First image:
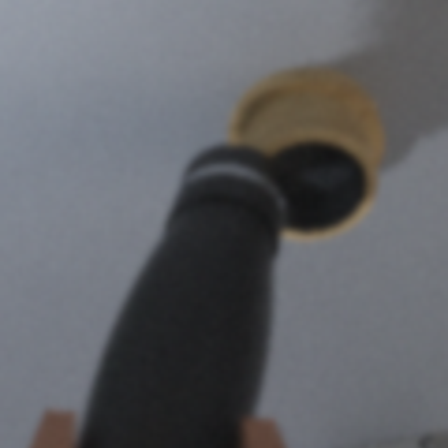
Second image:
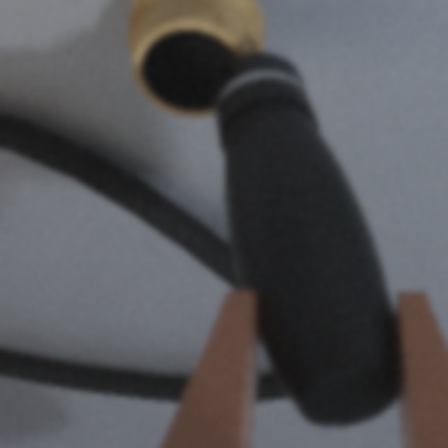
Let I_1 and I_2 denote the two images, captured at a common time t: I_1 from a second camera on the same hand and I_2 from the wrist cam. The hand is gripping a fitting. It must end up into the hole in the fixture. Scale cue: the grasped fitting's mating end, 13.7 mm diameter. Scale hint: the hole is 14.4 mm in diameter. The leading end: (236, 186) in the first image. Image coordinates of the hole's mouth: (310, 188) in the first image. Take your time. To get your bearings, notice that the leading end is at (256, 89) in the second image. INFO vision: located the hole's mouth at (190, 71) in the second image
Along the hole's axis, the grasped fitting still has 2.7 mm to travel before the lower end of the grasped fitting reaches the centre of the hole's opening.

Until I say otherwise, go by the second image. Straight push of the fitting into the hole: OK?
Not yet. Tilt the fitting's rear end 9° to the left, pivoting on its leading end. Shift the fitting 9.8 mm to the left. Then push it straight in.
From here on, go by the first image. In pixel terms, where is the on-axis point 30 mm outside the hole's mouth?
(326, 346)
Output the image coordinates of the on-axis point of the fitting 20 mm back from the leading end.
(208, 284)
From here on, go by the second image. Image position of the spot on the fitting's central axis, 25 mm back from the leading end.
(288, 199)
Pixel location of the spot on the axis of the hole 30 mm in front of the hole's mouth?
(175, 206)
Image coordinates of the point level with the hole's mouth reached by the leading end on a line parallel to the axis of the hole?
(256, 78)
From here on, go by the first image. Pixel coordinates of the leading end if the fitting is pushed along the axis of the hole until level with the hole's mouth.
(236, 174)
